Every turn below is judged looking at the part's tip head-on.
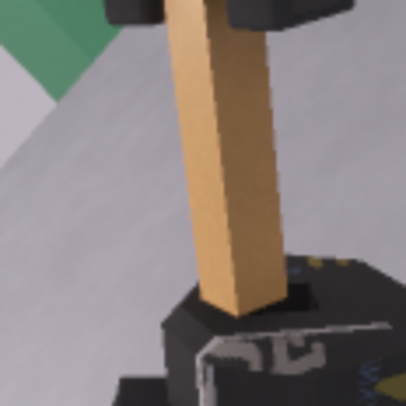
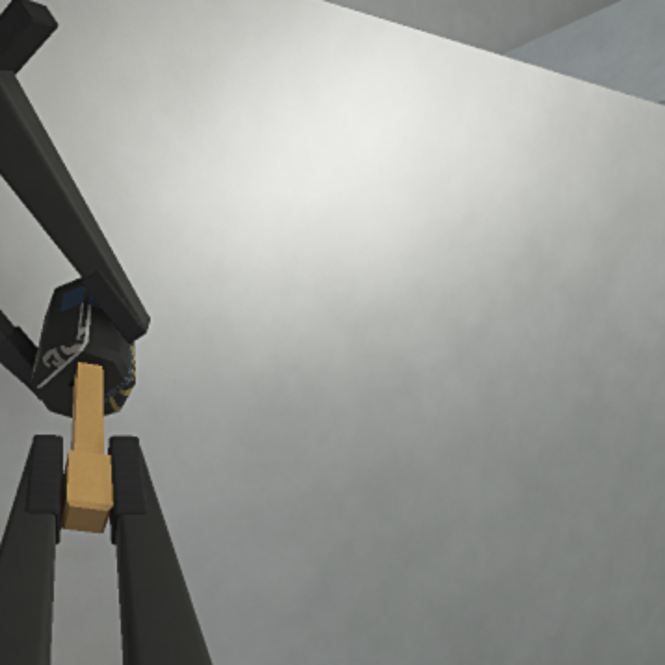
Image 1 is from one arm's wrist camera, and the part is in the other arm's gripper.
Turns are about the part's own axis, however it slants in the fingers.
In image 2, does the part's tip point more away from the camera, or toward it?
away
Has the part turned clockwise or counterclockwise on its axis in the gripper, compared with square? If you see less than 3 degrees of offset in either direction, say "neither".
counterclockwise
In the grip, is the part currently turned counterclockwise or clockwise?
counterclockwise
